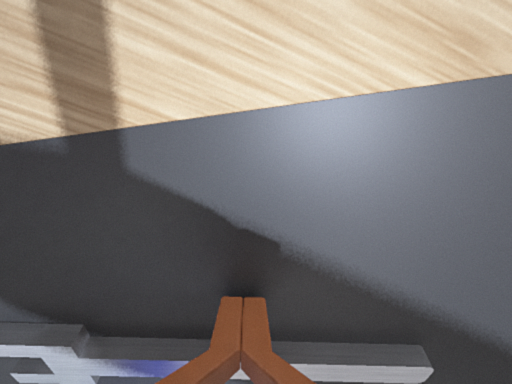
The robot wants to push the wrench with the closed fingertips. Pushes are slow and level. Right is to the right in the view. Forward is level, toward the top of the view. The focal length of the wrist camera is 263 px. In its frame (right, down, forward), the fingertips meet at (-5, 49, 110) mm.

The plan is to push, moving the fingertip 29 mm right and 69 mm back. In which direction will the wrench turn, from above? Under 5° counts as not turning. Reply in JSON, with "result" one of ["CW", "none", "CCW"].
{"result": "CW"}

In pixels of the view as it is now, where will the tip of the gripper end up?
(298, 382)

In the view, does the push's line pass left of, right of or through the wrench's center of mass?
Right of it
